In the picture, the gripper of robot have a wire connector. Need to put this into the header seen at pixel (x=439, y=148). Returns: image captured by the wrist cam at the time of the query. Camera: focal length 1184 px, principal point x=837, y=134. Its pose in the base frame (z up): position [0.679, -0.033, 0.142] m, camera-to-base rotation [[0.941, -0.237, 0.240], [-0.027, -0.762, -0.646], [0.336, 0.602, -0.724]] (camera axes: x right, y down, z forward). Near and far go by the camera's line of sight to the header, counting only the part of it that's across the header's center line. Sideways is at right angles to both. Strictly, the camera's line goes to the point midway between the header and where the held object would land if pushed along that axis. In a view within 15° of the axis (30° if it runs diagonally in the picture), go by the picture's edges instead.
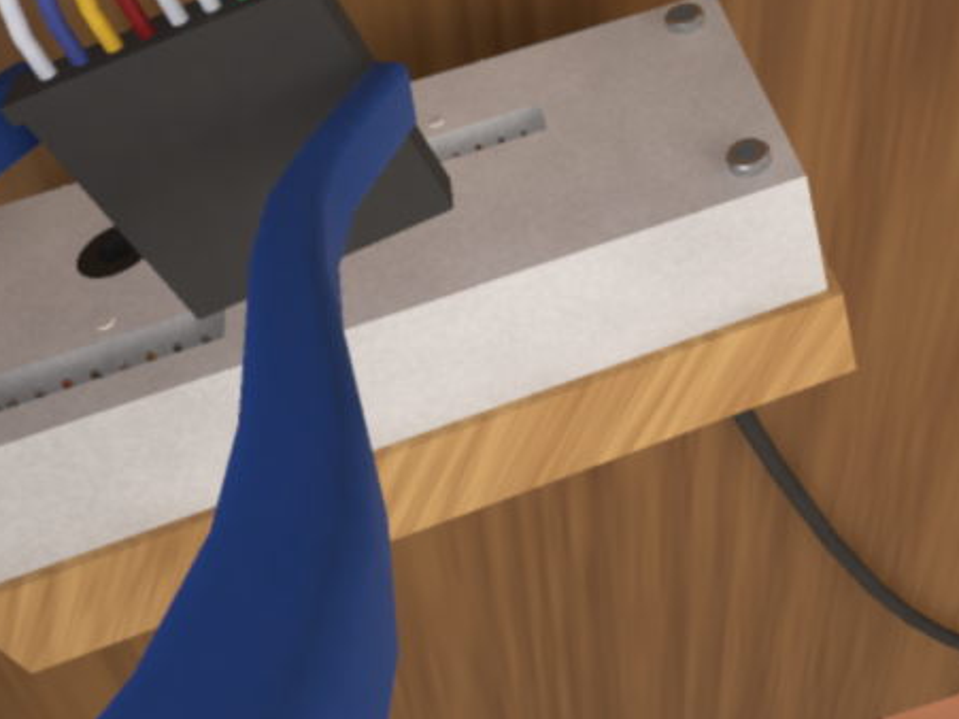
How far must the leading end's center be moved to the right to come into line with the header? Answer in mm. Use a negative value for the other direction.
15.6

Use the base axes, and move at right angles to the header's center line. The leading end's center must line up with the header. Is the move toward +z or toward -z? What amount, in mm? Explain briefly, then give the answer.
Move to the right ≈ 15.6 mm, along [0.97, 0.09, -0.23]
Move further from the camera ≈ 25.7 mm, along [-0.23, -0.02, -0.97]
z: 15.6 × -0.23 + 25.7 × -0.97 = -28.5 mm
Answer: 28.5 mm -z

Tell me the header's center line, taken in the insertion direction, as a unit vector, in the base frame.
[0.10, -1.00, 0.00]

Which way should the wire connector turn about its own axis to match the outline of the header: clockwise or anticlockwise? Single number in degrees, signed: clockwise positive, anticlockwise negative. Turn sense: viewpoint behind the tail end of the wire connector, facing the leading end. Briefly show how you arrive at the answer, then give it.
Across its leading end, its midline runs from x=202, y=304 to x=453, y=195
Matched to the header, that would run from x=202, y=304 to x=453, y=195
So it's rolled about 0°
Answer: 0

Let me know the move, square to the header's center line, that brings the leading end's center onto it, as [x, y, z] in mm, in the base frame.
[9.3, 0.9, -28.6]

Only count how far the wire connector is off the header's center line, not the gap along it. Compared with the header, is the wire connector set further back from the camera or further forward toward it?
Further forward

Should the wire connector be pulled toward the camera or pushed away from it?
pushed

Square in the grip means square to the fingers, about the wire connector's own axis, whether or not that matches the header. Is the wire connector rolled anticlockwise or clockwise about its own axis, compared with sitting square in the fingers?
Anticlockwise

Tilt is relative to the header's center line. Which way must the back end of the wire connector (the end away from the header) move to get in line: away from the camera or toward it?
Toward it

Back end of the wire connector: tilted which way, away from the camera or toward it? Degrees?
Away from the camera, 9°
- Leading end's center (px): x=329, y=249
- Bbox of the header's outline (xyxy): [332, 103, 546, 196]
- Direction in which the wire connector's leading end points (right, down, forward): [0.27, 0.76, 0.59]
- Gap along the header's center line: 13.7 mm
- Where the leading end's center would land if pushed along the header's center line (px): x=379, y=332
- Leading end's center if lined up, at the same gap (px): x=401, y=66
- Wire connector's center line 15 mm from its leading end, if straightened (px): x=265, y=142
